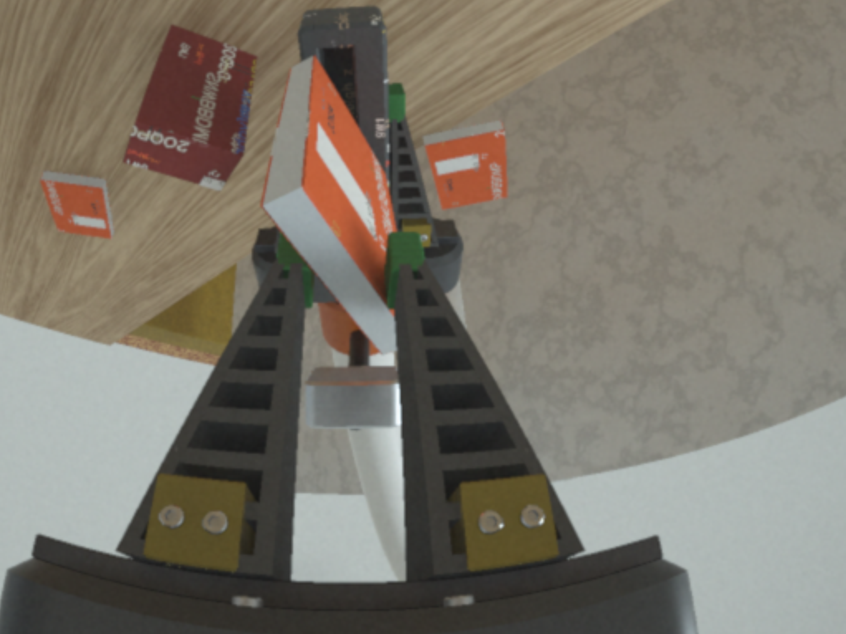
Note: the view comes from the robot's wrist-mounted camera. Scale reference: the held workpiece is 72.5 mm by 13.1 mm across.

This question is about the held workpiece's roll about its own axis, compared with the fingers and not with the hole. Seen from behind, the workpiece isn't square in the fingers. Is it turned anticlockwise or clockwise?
anticlockwise
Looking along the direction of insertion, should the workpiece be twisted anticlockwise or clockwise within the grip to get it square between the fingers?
clockwise
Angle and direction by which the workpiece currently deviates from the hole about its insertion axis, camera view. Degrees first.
25° counterclockwise
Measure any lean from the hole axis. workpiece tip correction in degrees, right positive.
2
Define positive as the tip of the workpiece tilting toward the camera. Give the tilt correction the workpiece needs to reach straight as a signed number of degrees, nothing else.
4
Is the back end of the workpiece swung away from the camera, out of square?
No
